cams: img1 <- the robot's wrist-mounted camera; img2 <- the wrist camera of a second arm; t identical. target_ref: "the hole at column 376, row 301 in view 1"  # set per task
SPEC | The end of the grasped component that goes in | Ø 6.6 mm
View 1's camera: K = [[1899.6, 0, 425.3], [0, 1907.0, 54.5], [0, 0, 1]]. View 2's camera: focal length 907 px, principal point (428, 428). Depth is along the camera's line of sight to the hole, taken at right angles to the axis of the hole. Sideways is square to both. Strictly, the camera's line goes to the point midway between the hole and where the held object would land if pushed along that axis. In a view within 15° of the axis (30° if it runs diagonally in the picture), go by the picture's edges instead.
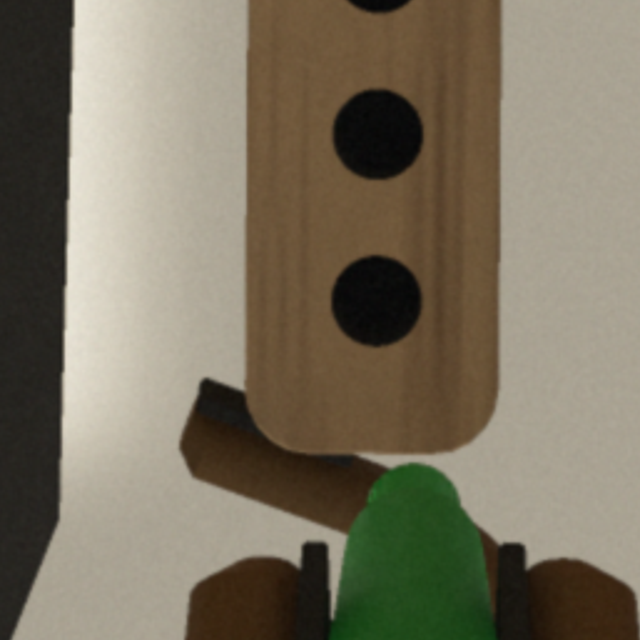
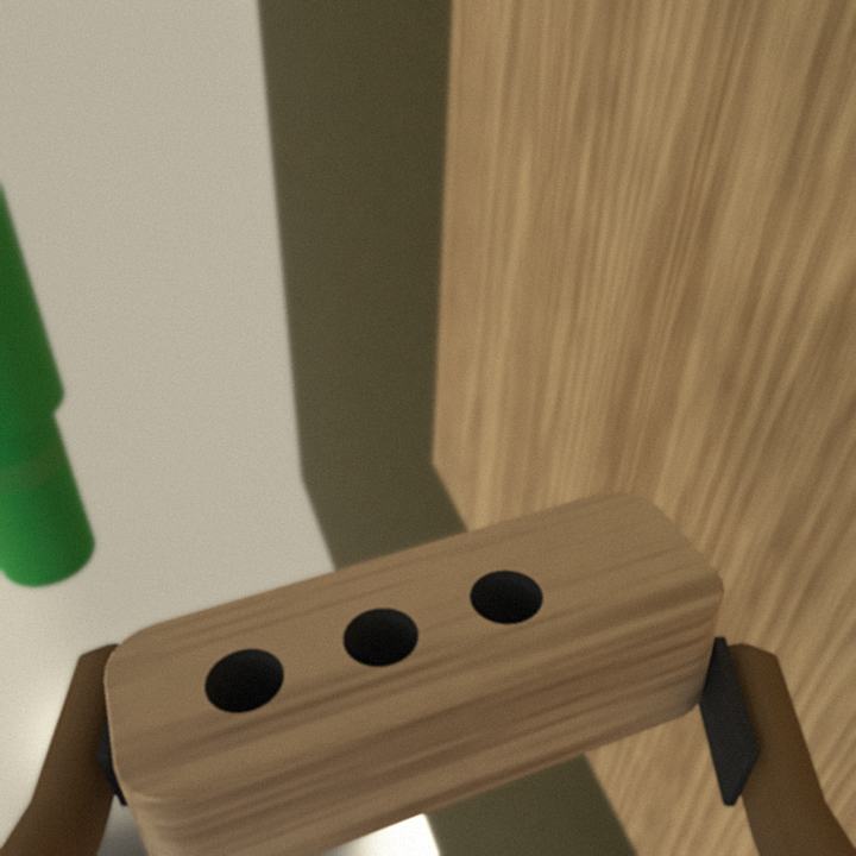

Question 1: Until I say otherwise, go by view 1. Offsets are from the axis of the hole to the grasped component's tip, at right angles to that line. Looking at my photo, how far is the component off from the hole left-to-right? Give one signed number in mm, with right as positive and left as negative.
+3.4 mm

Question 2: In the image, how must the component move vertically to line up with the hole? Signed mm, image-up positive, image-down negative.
+11.4 mm

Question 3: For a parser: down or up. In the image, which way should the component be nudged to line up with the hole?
up

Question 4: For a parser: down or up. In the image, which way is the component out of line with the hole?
down
